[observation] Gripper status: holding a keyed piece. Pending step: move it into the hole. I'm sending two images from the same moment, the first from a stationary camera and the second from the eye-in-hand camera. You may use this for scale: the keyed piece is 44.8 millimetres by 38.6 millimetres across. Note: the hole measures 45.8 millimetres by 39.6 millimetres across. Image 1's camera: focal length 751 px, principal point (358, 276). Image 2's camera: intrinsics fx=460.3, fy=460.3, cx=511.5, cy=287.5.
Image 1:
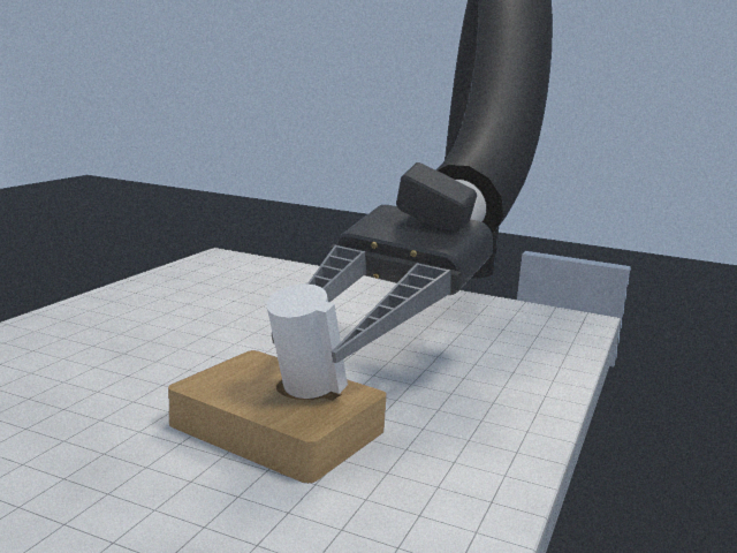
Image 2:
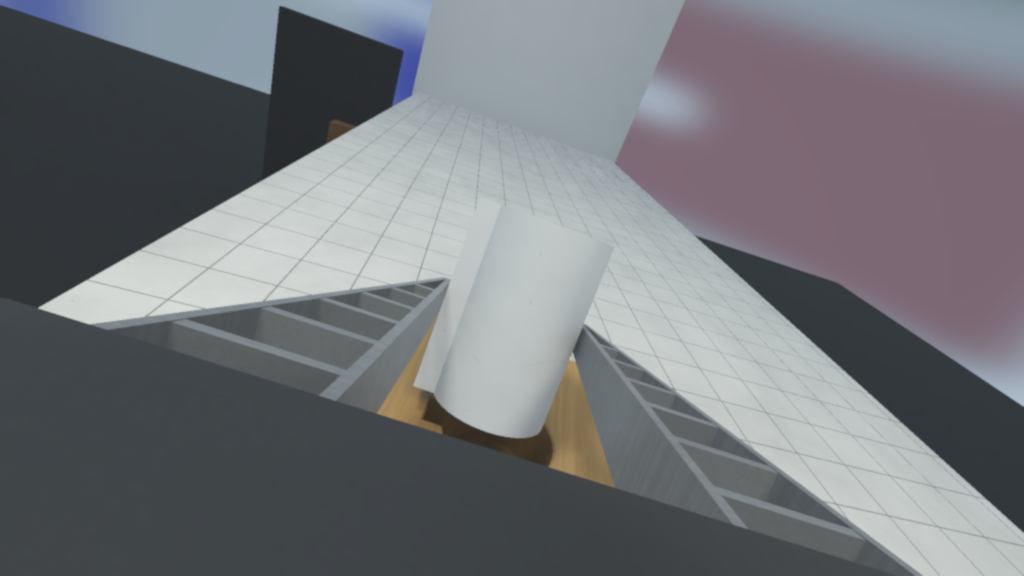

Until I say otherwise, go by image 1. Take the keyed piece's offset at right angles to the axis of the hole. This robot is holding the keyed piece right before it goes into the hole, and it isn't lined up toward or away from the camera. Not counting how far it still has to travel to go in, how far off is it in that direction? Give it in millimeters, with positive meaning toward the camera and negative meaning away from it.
+5.5 mm
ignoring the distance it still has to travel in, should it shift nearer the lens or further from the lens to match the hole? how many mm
further from the lens, 5.5 mm
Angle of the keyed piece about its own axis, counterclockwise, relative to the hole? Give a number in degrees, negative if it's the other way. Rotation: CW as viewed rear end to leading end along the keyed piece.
1
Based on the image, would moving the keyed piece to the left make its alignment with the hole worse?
No
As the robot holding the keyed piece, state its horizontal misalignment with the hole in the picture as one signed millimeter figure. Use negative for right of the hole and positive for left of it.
-4.2 mm
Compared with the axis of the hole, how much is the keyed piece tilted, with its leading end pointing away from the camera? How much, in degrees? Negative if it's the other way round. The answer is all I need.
14
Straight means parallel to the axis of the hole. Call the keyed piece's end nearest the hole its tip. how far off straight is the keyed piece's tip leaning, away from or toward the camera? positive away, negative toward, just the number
+14°
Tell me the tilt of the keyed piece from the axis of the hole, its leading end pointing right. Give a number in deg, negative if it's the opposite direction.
10
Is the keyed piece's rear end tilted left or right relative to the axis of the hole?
Left
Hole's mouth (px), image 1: (305, 386)
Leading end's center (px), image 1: (311, 379)
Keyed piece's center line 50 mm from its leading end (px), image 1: (300, 318)
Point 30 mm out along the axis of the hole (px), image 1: (306, 345)
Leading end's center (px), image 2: (488, 405)
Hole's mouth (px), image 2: (499, 432)
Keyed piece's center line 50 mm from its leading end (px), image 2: (541, 266)
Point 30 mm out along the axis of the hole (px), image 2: (528, 363)
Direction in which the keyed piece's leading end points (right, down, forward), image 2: [-0.35, 0.93, 0.14]
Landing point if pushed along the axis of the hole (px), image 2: (481, 422)
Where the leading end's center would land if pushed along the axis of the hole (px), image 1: (311, 390)
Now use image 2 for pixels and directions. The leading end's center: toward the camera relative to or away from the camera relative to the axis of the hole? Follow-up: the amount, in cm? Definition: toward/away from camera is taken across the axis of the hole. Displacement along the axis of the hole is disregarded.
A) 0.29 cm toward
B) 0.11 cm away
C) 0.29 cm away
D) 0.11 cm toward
B
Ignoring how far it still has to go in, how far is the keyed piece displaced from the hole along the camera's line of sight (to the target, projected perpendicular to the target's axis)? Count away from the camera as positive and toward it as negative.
+1.1 mm
